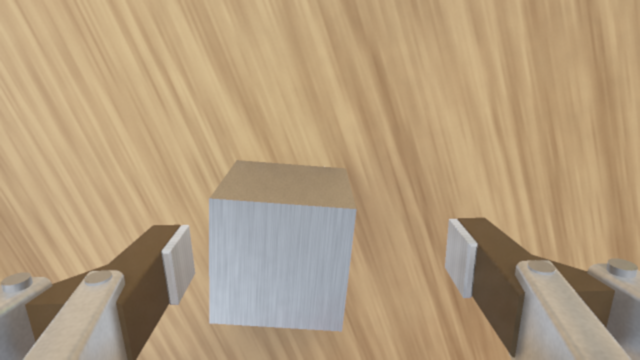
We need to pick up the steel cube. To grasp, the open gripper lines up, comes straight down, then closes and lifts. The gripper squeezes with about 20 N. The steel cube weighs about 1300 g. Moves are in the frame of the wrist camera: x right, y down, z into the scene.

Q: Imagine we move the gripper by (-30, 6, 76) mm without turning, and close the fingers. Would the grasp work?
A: No
